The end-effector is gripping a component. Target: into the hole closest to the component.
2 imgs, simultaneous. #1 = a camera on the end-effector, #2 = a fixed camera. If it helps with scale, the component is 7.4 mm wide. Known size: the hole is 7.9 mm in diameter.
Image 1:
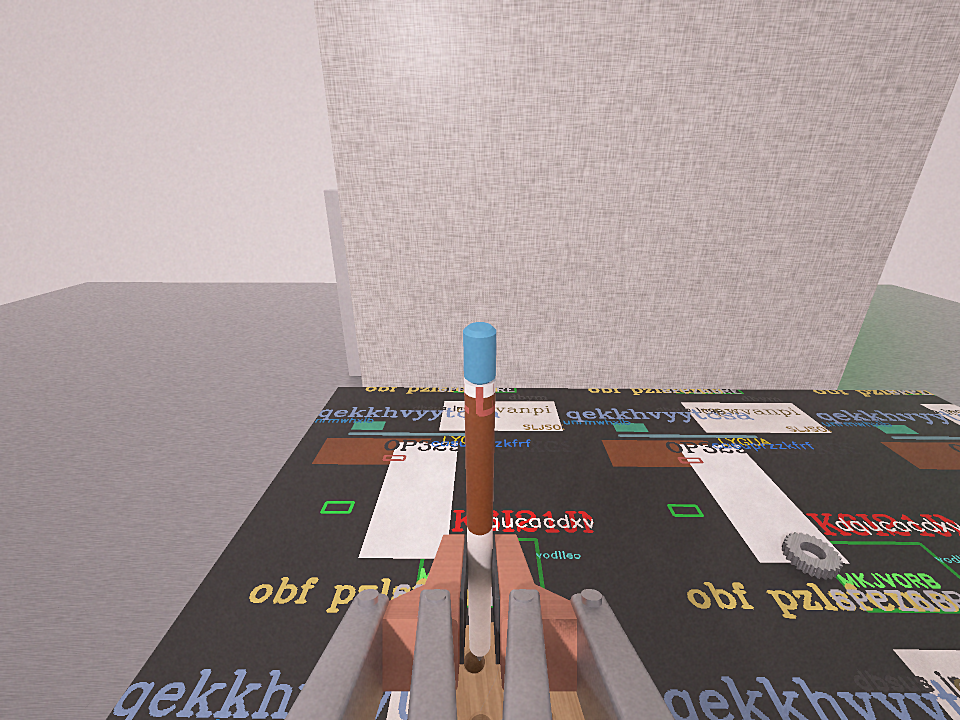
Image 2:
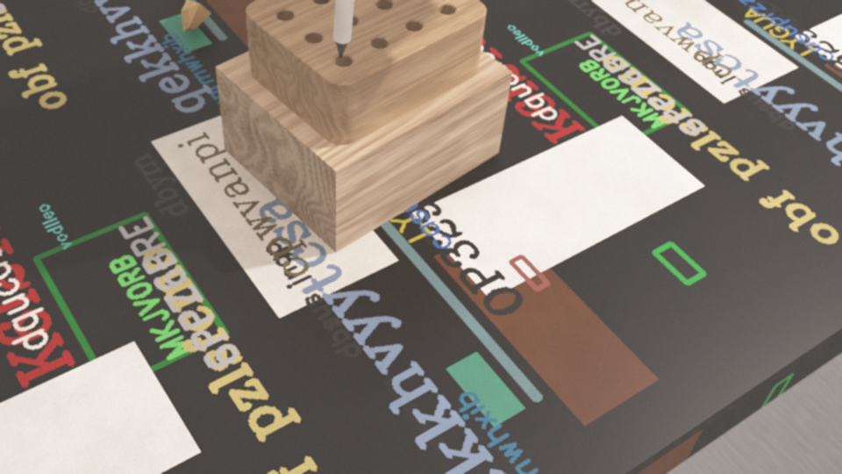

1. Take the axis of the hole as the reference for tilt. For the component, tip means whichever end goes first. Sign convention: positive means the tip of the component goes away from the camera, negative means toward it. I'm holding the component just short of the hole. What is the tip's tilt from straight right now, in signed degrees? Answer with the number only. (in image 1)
4
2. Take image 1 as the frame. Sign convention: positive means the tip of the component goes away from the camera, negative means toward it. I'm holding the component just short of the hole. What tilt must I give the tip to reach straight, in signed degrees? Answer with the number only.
-4
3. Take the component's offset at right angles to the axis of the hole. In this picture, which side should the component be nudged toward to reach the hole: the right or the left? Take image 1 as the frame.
It should be nudged toward the left.
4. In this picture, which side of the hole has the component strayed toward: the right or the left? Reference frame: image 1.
It has strayed toward the right.
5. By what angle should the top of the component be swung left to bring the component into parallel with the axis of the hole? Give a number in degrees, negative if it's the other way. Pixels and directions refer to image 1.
0
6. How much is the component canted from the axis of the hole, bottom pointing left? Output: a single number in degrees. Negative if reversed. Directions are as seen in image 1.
0
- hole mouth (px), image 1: [474, 660]
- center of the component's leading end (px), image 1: [479, 660]
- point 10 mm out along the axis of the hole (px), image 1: [474, 643]
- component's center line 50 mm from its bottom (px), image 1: [479, 571]
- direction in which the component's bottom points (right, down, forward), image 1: [0.00, 0.89, 0.46]
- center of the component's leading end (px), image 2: [340, 57]
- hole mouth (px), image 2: [343, 60]
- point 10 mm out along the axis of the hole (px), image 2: [343, 40]
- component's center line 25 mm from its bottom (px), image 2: [344, 6]
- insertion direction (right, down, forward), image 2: [-0.07, 0.66, 0.74]
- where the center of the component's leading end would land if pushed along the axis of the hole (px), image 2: [340, 57]
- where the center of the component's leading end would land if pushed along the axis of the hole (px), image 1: [479, 660]
